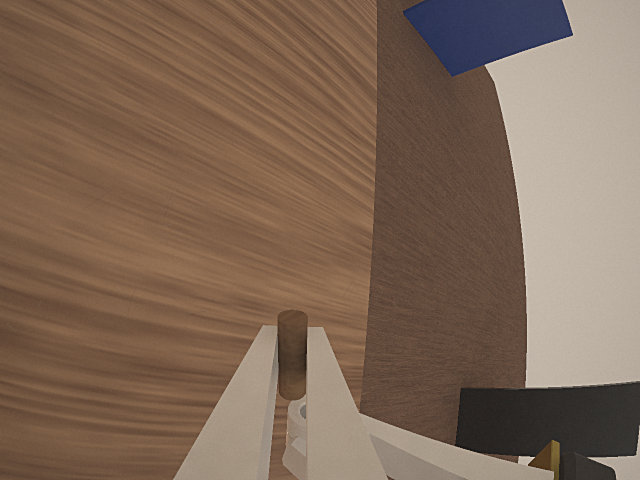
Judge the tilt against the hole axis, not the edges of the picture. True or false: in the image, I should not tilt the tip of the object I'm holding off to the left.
False
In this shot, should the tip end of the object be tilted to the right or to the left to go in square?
It should be tilted to the left.
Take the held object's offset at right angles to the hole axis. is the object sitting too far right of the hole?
no
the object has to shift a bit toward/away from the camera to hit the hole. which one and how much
away, 2.9 mm
